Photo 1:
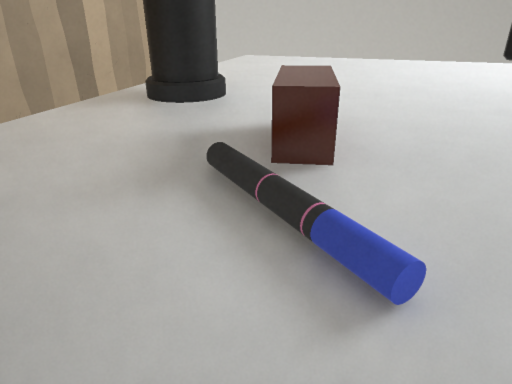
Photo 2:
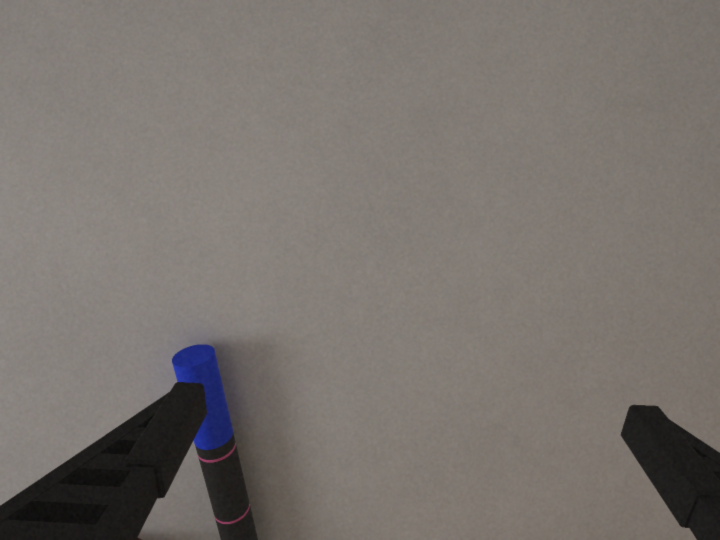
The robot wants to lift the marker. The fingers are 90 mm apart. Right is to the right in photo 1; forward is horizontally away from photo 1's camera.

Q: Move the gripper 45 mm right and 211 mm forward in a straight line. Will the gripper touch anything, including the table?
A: No
